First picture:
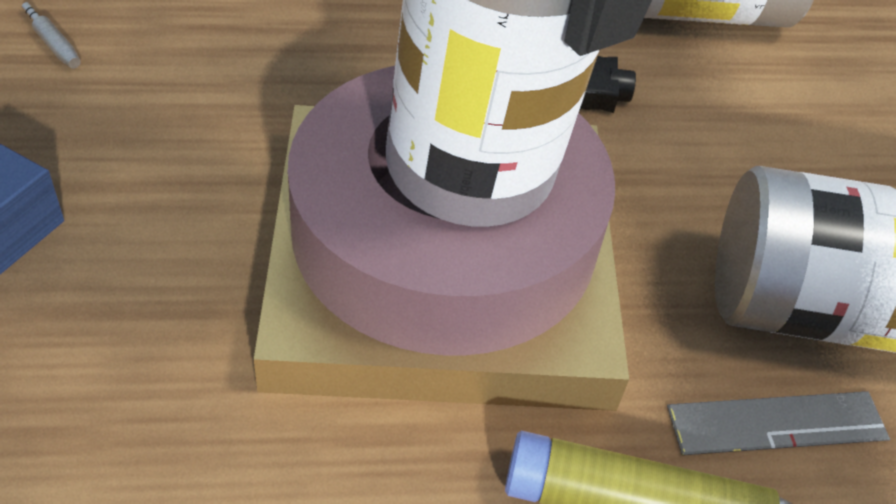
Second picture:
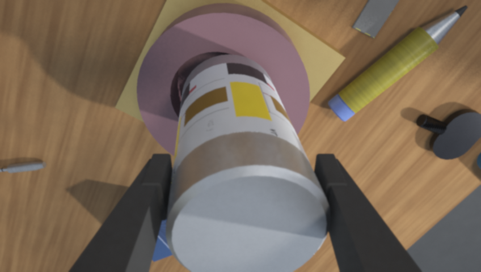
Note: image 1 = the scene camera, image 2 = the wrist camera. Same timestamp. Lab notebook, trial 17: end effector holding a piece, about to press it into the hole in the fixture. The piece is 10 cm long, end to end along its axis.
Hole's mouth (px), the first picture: [455, 155]
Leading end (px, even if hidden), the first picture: [470, 161]
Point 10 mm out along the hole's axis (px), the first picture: [458, 131]
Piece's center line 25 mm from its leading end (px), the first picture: [483, 103]
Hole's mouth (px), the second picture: [217, 97]
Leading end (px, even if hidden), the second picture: [228, 98]
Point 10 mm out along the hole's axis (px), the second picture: [216, 105]
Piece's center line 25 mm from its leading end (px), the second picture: [231, 119]
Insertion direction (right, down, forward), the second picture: [0.00, -0.52, 0.86]
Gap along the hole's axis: 2.9 mm
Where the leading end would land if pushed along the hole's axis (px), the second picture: [228, 96]
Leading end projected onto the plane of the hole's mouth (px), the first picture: [469, 168]
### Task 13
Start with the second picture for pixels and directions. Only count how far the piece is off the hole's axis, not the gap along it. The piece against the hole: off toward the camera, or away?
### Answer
toward the camera
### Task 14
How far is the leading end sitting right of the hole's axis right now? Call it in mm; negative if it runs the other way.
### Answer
6.4
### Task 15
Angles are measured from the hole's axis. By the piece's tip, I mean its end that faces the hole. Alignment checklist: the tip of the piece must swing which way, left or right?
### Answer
right
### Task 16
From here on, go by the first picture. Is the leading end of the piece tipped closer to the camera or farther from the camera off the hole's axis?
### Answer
Farther
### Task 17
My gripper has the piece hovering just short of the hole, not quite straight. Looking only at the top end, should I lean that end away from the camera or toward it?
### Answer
Away from the camera.
